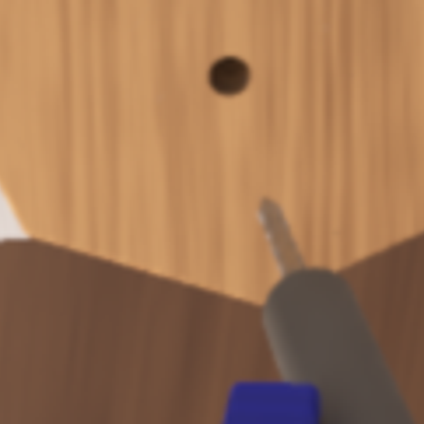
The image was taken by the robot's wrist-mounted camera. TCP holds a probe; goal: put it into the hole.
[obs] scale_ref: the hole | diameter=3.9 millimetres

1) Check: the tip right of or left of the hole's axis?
Right
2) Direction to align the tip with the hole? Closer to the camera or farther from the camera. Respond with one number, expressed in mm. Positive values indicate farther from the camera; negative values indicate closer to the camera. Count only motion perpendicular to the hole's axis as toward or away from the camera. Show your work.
Tip at [264, 197], hole at [229, 76]
Gap along the axis ≈ 10.0 mm
Pushed straight in, it lands at [253, 150]
Its miss has a component of 78.1 px farther from the camera
Scale that way ≈ 10.13 px/mm
Offset = 78.1 / 10.13 = 7.7 mm
Final answer: -7.7
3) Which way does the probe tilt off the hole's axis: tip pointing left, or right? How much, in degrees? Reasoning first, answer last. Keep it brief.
Tip at [264, 197]
30 mm back along its center line: [333, 370]
If it were straight, that would be at [304, 385]
The difference has a component of 31.6 px right
At about 14.62 px/mm, that's 31.6 / 14.62 = 2.2 mm
Its tail end leans asin(2.2 / 30) = 4° that way, so its tip points left
Final answer: Left, 4 degrees
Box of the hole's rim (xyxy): [207, 56, 250, 96]
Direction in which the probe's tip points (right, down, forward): [-0.23, -0.23, 0.94]
